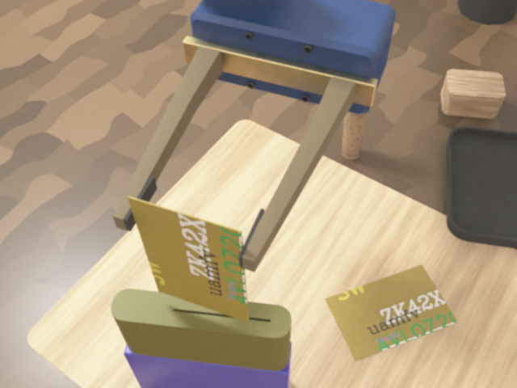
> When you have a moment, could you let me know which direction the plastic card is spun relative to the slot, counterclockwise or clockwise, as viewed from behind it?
Clockwise
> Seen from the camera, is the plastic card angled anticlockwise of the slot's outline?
No
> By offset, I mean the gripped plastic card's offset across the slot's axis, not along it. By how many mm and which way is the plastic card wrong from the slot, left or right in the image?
9.2 mm left
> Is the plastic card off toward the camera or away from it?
away
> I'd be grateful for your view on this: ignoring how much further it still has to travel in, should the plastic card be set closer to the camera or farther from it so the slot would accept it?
closer
